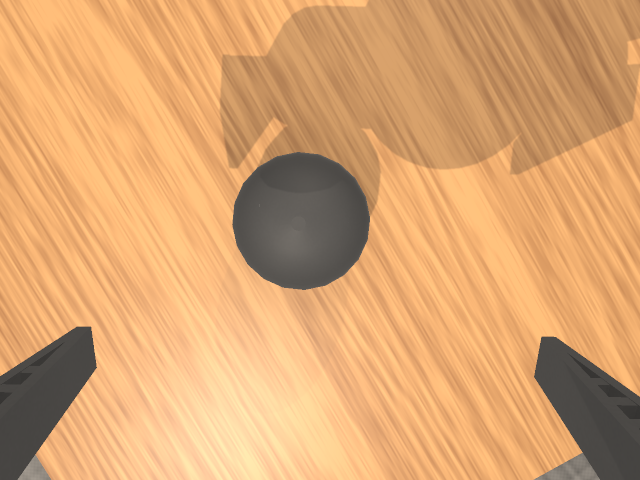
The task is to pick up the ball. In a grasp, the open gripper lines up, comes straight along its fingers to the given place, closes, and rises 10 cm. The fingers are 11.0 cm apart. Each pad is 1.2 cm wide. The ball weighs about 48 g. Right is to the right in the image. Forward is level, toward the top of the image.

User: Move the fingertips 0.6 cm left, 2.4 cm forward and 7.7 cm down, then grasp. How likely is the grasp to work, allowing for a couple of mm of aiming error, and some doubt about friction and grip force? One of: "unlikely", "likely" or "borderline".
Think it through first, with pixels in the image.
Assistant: Open fingertips: [164, 233] and [441, 239]
Their height above the table: 2.6 cm
Way in: clear.
The fingers overlap it by 2.6 cm from their tips.
Width at the pads: 5.3 cm
Once gripped, the pads press on it head-on.
Weight: about 48 g
Center of mass: [301, 221]
The pads can hold that.
Answer: likely

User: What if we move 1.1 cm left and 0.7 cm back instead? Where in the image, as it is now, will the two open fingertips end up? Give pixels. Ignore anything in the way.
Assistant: [50, 374] and [493, 384]

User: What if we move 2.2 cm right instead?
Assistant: [184, 347] and [628, 356]

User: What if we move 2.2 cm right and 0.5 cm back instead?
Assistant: [183, 366] and [626, 375]

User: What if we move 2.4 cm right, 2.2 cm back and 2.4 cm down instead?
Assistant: [213, 398] and [580, 406]

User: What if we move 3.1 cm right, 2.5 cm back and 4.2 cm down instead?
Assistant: [245, 387] and [574, 394]
